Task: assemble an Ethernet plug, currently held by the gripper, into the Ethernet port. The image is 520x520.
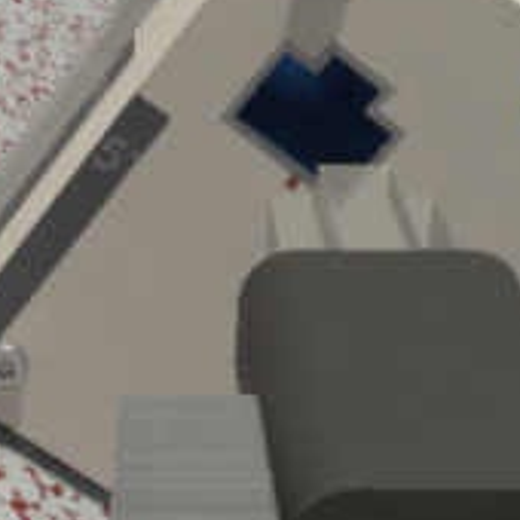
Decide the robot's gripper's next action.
Turn the Ethernet plug 36 deg clockwise, as seen from its tail end. Then guide it straight in.
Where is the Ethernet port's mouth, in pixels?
(313, 125)
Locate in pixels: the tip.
(347, 237)
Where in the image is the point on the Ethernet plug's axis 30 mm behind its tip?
(409, 448)
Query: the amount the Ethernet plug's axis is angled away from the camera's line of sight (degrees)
24 deg
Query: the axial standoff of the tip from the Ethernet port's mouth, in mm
24 mm
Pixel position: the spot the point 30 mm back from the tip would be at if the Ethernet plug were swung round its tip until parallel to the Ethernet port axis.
(409, 448)
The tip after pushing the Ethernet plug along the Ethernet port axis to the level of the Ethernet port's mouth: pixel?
(314, 125)
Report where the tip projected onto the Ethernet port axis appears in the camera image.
(346, 237)
